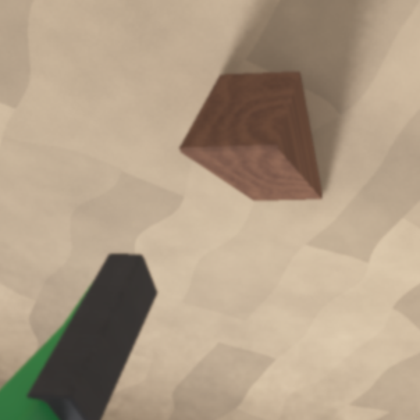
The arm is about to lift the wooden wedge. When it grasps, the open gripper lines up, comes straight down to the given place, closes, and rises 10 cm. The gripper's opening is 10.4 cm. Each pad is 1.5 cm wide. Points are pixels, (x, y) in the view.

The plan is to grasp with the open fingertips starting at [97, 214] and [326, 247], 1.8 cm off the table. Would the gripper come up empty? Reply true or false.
true
